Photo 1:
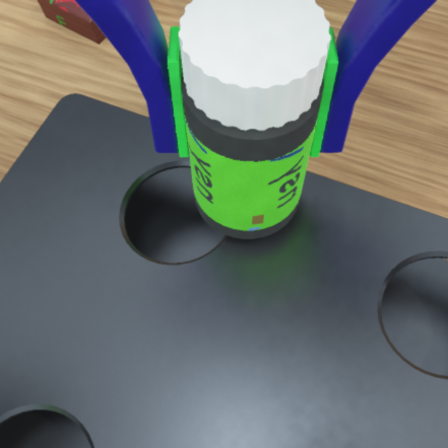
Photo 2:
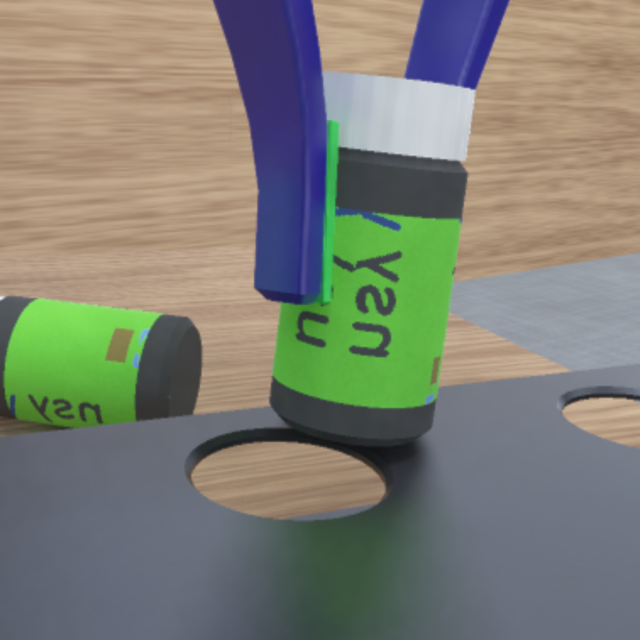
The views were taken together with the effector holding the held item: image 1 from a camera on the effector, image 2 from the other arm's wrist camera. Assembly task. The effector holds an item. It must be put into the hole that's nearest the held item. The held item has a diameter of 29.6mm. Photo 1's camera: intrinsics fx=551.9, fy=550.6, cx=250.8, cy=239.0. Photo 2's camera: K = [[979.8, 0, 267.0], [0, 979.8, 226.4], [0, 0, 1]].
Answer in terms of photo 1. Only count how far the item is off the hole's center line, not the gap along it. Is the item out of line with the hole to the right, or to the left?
right

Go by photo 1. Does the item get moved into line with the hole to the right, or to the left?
left

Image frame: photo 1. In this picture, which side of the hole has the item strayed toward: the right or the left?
It has strayed toward the right.

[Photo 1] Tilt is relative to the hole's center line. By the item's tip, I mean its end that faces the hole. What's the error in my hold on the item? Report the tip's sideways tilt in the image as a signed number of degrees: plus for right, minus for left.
-6°

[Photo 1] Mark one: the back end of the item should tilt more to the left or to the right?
left

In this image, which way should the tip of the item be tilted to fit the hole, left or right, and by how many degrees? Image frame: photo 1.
Right, 6 degrees
